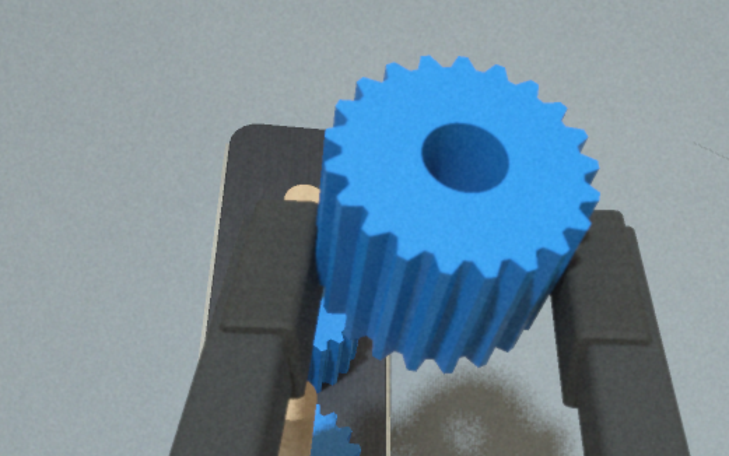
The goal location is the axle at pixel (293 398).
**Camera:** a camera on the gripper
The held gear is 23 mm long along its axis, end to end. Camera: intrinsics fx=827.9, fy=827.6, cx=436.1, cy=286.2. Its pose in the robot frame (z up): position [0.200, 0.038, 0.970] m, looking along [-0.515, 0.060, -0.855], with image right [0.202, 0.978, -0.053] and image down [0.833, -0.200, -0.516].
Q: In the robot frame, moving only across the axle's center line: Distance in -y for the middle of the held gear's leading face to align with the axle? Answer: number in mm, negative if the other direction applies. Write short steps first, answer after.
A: Move right ≈ -16.0 mm, along [0.31, 0.93, -0.22]
Move away from the camera ≈ -4.6 mm, along [-0.95, 0.31, -0.03]
y: -16.0 × 0.93 + -4.6 × 0.31 = -16.3 mm
So: +16.3

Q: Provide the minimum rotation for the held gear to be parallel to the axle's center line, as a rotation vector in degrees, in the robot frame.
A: [0, -1, 0]

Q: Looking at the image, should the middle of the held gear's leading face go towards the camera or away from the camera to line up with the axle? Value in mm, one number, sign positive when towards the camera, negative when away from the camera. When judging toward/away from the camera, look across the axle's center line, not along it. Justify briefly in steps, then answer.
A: Leading end at (430, 268), axle at (293, 398)
Gap along the axis ≈ 38.9 mm
Pushed straight on, it lands at (392, 389)
Its miss has a component of 25.3 px away from the camera
Scale that way ≈ 5.49 px/mm
Offset = 25.3 / 5.49 = 4.6 mm
So: +4.6

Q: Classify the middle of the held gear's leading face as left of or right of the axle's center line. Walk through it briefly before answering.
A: Leading end at (430, 268), axle at (293, 398)
Gap along the axis ≈ 38.9 mm
Pushed straight on, it lands at (392, 389)
Its miss has a component of 95.7 px right
Scale that way ≈ 5.97 px/mm
Offset = 95.7 / 5.97 = 16.0 mm
So: right

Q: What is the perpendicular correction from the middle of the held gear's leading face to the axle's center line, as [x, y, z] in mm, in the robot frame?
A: [-0.6, -16.3, 3.7]

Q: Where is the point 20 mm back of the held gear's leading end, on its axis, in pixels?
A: (460, 172)

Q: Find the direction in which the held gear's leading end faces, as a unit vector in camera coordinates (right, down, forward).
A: [-0.18, 0.51, 0.84]

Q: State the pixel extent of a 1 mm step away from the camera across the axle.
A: 5.6
